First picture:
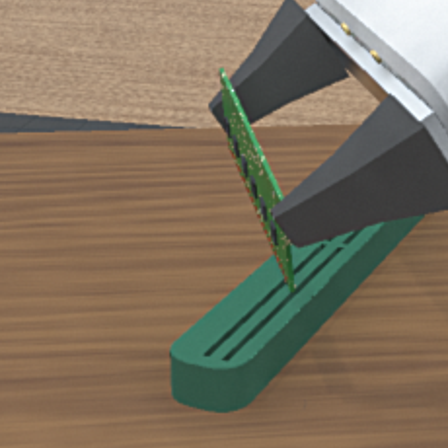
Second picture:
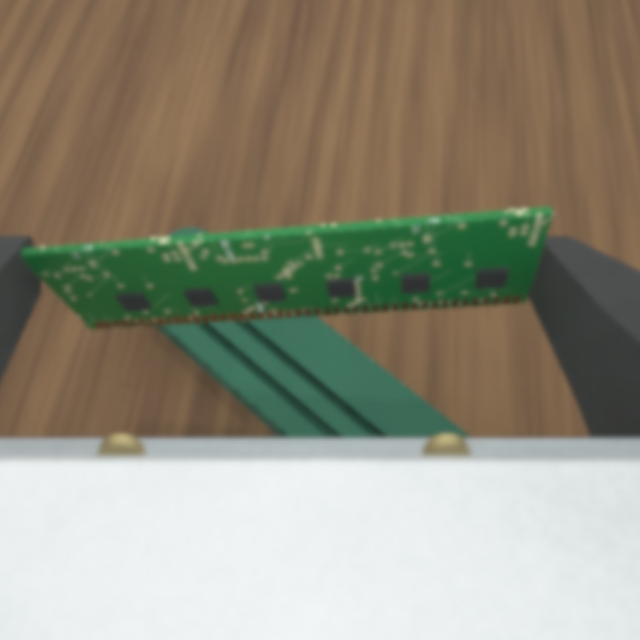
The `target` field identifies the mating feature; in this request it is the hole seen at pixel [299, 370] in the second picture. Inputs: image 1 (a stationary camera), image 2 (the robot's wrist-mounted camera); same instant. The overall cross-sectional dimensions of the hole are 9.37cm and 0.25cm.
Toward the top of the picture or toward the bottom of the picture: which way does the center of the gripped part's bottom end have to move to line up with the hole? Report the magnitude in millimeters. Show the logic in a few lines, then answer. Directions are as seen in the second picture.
Leading end at (298, 314), hole at (299, 370)
Gap along the axis ≈ 31.9 mm
Pushed straight in, it lands at (295, 353)
Its miss has a component of 16.9 px toward the top of the picture
Scale that way ≈ 4.02 px/mm
Offset = 16.9 / 4.02 = 4.2 mm
Final answer: Down, 4.2 mm

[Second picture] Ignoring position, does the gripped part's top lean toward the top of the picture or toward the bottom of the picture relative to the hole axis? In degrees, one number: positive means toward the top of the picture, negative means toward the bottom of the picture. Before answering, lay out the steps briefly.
Leading end at (298, 314)
30 mm back along its center line: (273, 240)
If it were straight, that would be at (301, 259)
The difference has a component of 19.9 px toward the top of the picture
At about 5.36 px/mm, that's 19.9 / 5.36 = 3.7 mm
Its top leans asin(3.7 / 30) = 7° that way, so its leading end points toward the bottom of the picture
Final answer: 7

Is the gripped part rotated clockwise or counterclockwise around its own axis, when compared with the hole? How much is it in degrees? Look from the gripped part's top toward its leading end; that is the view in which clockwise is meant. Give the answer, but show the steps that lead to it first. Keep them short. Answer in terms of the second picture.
Across its leading end, its midline runs from (101, 326) to (512, 301)
Matched to the hole, that would run from (160, 217) to (489, 449)
So it's rolled about 39° counterclockwise
Final answer: Counterclockwise, 39°

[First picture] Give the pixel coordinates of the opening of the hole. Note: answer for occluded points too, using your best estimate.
(270, 295)

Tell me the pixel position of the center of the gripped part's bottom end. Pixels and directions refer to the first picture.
(258, 213)

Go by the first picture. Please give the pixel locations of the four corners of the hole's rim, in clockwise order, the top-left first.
(204, 353), (319, 245), (325, 246), (211, 354)

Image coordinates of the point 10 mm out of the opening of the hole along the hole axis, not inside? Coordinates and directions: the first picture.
(270, 269)

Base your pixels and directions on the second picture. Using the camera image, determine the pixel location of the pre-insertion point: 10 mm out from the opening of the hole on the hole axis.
(300, 360)

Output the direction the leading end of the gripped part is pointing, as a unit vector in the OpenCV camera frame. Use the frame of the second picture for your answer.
[0.16, 0.61, 0.77]

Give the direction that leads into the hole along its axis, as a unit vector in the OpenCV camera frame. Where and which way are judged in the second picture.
[0.00, 0.52, 0.86]

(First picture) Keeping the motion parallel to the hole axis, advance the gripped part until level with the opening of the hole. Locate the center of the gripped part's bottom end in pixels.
(259, 297)

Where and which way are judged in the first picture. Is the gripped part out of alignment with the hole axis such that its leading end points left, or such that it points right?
Right

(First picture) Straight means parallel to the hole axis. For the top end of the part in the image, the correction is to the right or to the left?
right

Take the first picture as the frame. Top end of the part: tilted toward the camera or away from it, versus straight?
Toward

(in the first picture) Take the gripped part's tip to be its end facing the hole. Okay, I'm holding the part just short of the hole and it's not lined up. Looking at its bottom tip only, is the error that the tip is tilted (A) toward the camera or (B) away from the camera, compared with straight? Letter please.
B
